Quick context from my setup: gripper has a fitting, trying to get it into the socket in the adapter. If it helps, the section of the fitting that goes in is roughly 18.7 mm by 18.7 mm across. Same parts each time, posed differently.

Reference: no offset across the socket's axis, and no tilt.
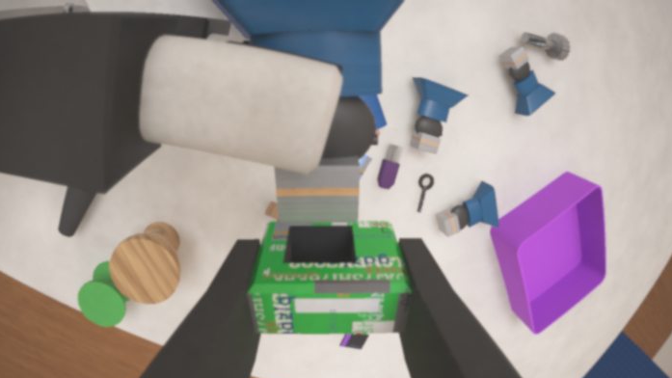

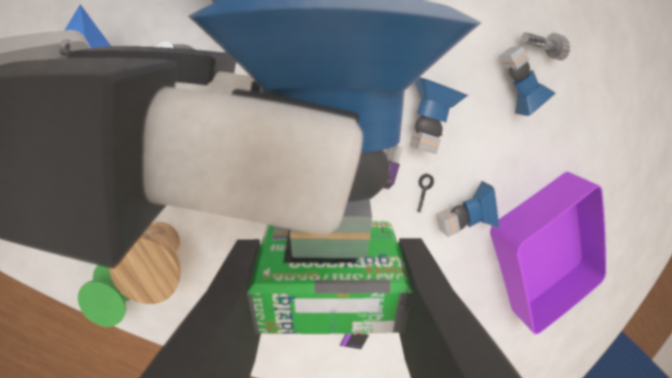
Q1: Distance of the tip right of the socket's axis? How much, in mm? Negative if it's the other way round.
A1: +2.5
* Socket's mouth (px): (320, 242)
